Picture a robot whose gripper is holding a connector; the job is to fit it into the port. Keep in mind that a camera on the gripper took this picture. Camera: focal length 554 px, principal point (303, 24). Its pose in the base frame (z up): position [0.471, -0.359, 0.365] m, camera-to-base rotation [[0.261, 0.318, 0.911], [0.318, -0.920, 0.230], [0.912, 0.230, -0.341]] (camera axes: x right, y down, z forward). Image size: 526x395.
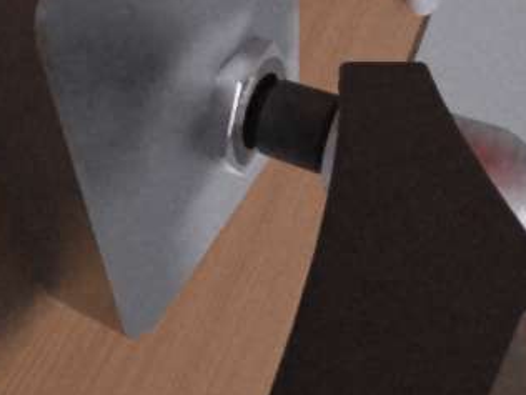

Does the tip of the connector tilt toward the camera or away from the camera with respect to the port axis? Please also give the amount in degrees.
0 degrees
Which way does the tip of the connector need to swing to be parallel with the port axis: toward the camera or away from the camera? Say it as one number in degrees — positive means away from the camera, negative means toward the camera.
0
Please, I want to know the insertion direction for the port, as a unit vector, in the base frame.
[0.00, 0.00, -1.00]
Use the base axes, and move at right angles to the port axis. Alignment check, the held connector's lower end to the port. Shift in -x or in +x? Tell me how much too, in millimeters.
1.7 mm +x
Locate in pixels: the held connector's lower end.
(264, 113)
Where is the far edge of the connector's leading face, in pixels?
(273, 116)
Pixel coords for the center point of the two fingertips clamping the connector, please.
(376, 123)
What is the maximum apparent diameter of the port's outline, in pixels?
81
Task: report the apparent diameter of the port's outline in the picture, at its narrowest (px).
29
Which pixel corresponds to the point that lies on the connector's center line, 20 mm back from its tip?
(377, 149)
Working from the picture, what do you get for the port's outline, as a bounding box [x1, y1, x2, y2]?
[241, 72, 279, 149]
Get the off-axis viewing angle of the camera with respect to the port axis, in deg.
68
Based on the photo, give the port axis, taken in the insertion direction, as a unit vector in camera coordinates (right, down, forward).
[-0.91, -0.23, 0.34]
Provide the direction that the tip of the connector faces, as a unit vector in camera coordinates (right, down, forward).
[-0.91, -0.23, 0.34]
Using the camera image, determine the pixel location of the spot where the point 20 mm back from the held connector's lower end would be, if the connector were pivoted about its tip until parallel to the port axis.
(377, 149)
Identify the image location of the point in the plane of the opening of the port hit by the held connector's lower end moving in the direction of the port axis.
(257, 111)
